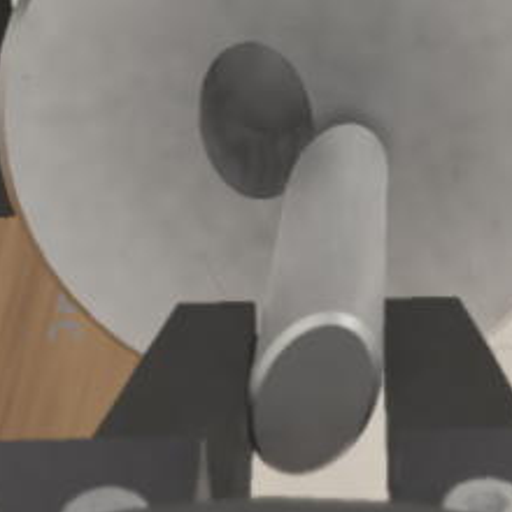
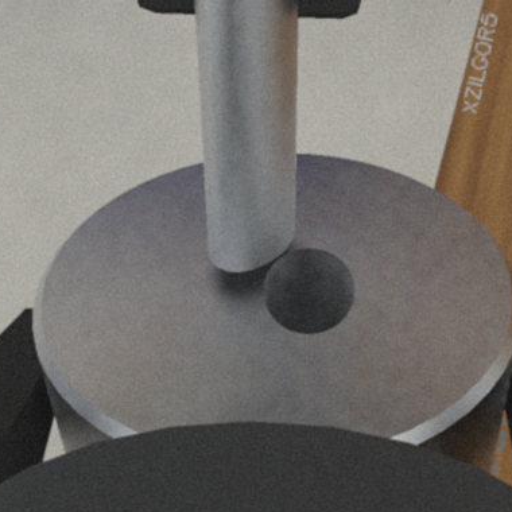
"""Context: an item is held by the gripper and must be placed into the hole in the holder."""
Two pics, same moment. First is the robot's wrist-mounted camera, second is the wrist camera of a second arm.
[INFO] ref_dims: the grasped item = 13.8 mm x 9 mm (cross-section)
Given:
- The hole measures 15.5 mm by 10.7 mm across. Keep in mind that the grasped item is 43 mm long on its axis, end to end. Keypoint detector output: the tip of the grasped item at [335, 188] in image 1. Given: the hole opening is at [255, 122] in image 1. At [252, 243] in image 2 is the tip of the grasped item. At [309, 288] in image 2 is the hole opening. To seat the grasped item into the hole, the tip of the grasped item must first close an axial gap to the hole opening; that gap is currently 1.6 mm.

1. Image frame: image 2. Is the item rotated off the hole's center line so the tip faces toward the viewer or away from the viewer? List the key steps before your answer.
Tip at [252, 243]
20 mm back along its center line: [249, 91]
If it were straight, that would be at [244, 93]
The difference has a component of 2.7 px away from the viewer
At about 4.63 px/mm, that's 2.7 / 4.63 = 0.6 mm
Its rear end leans asin(0.6 / 20) = 2° that way, so its tip points toward the viewer
So: Toward
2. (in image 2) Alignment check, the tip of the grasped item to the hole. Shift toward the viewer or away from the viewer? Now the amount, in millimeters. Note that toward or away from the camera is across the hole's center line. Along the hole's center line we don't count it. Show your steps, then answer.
Image 2: tip at [252, 243], hole at [309, 288]
Image 1: tip at [335, 188], hole at [255, 122]
Let g be the gap along the axis, d the offset away from image 2's camera, and s the offset to the right in image 2
s ≈ -6.5 mm
In image 2 it looks 5.6 mm out along the axis: 0.76 g + 0.65 d + 0.02 s = 5.6
In image 1 it looks 4.5 mm out along the axis: 0.29 g + 0.9 d + 0.34 s = 4.5
Solving: g = 1.6 mm, d = 6.9 mm
So: 6.9 mm toward
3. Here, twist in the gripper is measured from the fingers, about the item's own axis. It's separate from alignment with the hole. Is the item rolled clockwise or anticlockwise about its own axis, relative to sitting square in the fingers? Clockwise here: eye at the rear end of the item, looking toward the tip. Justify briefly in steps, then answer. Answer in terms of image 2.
Across its tip, its midline runs from [225, 234] to [280, 252]
Square in the fingers, that would run from [221, 241] to [284, 245]
So it's rolled about 23° clockwise
So: Clockwise
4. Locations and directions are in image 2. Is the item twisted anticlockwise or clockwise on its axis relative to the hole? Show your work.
Across its tip, its midline runs from [225, 234] to [280, 252]
Matched to the hole, that would run from [220, 242] to [284, 243]
So it's rolled about 27° clockwise
So: Clockwise
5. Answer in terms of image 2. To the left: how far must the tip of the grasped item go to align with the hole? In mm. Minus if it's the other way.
-6.5
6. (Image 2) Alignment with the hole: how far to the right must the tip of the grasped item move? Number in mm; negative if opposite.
6.5
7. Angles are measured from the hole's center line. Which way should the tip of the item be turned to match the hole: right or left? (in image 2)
Right
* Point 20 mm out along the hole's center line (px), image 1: [241, 190]
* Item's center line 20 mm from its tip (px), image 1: [326, 272]
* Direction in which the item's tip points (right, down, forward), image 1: [0.02, -0.42, 0.91]
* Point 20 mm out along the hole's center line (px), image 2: [308, 139]
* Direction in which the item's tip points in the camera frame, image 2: [-0.03, 0.76, 0.65]
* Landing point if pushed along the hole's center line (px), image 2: [253, 253]
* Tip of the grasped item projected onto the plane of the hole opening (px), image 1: [335, 183]
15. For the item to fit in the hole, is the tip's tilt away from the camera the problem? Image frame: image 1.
No
